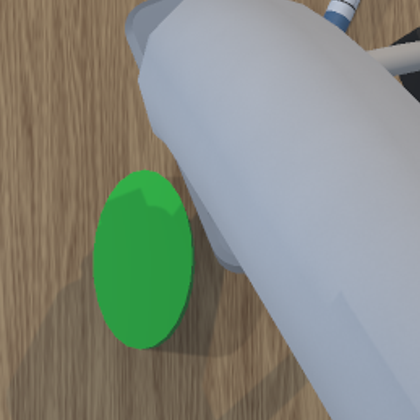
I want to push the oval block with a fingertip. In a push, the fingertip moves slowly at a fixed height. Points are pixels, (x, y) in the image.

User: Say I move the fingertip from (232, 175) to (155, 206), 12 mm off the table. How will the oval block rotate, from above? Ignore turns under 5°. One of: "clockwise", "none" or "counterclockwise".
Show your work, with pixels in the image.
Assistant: In the image, it goes mostly left.
The center of mass is at (145, 260).
The push's line passes above the center of mass.
Pushing left, above the center of mass, turns it counterclockwise.
Answer: counterclockwise
